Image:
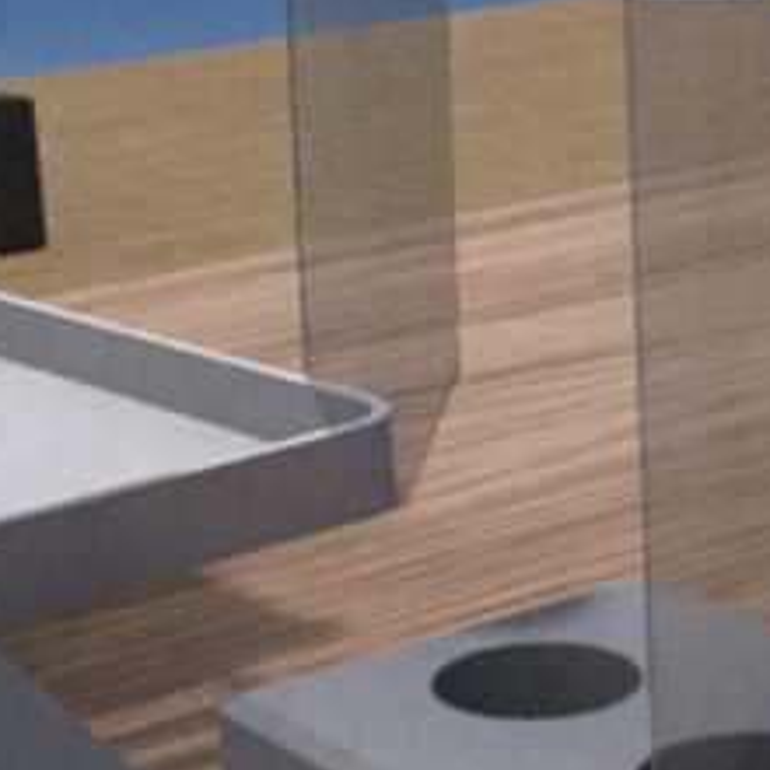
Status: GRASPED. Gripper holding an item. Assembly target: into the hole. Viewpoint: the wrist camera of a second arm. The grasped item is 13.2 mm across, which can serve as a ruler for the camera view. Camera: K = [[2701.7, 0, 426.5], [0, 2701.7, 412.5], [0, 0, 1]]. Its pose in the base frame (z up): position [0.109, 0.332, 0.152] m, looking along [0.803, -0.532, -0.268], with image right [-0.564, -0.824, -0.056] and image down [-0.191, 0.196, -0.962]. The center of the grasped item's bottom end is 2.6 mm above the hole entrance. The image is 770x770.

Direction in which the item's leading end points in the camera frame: [0.03, 0.96, 0.27]
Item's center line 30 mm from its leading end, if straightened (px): (365, 158)

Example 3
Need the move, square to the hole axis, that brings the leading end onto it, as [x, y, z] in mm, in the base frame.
[-35.9, 10.9, 0.0]
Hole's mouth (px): (536, 679)
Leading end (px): (387, 505)
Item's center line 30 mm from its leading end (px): (373, 157)
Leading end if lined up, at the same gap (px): (535, 645)
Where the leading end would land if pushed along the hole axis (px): (389, 534)

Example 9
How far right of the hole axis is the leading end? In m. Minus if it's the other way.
-0.011

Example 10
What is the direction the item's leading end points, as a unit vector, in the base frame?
[0.01, 0.02, -1.00]

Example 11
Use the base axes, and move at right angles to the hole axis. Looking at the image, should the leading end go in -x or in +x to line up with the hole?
-x

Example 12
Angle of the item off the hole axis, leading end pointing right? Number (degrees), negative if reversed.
-1

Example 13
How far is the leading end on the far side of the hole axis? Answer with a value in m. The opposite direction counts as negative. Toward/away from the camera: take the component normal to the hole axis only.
0.036
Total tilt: 1°
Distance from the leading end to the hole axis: 0.037 m
